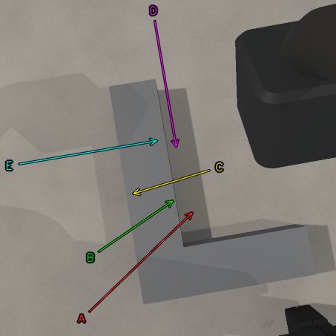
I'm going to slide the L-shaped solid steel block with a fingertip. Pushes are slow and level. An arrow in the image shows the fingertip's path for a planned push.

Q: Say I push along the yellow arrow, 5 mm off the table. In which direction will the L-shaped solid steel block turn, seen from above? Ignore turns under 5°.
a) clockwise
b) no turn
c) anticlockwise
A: c
